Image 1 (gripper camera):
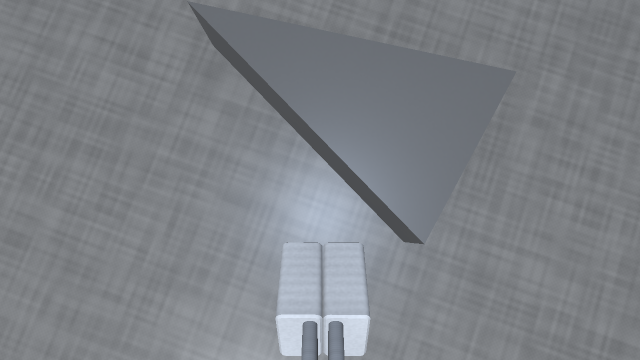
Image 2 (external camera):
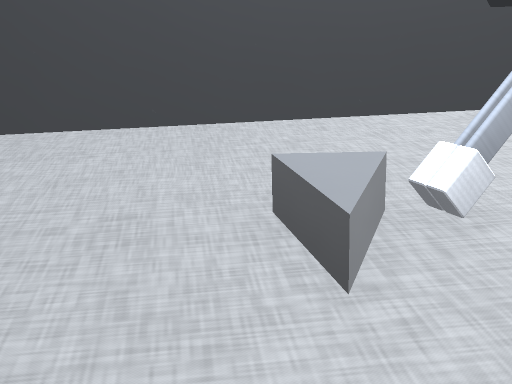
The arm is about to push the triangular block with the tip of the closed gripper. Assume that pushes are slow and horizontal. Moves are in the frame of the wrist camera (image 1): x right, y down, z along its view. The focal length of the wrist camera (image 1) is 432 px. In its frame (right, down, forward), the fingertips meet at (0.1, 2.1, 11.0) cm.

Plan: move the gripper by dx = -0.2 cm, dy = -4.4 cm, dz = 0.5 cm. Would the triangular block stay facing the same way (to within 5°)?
No

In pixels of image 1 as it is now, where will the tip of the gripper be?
(314, 95)

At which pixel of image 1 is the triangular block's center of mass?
(368, 116)

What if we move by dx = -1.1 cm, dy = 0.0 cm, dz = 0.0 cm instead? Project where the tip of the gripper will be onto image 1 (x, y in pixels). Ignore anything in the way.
(278, 263)

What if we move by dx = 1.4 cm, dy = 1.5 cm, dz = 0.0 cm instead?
(376, 320)

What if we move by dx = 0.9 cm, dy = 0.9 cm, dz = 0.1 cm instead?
(359, 299)
